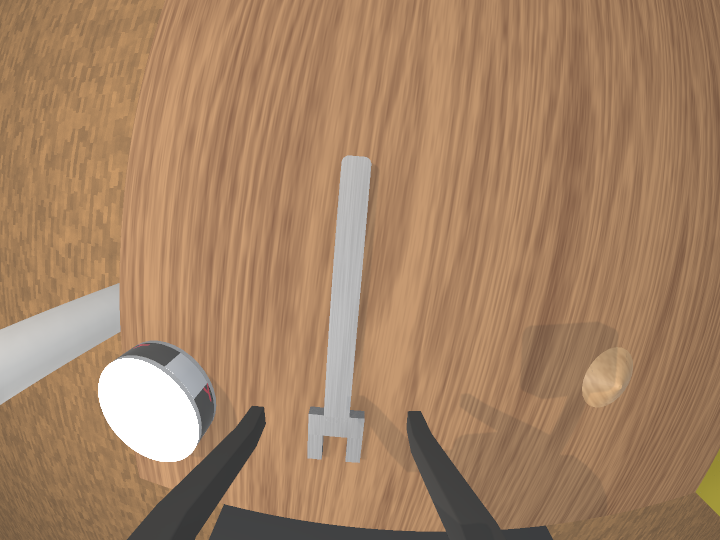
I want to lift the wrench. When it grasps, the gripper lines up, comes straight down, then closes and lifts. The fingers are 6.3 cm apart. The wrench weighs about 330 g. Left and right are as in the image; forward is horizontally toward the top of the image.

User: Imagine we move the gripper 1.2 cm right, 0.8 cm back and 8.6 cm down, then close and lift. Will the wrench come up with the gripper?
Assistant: Yes.
